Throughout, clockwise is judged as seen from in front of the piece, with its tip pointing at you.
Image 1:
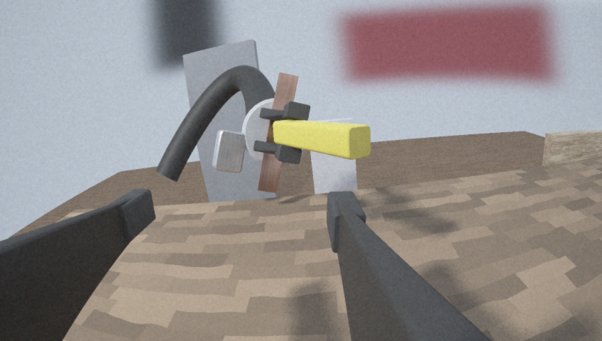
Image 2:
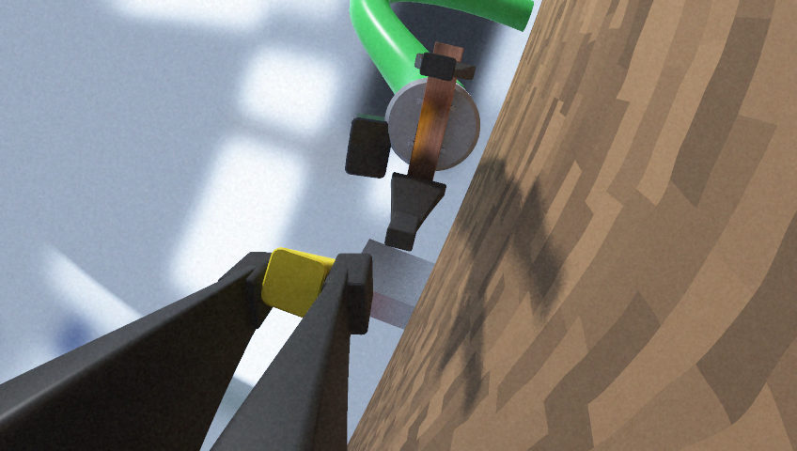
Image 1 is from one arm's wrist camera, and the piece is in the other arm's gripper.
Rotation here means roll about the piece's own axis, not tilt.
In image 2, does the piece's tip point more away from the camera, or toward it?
Away

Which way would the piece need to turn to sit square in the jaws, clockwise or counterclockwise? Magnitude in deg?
Clockwise, 17°
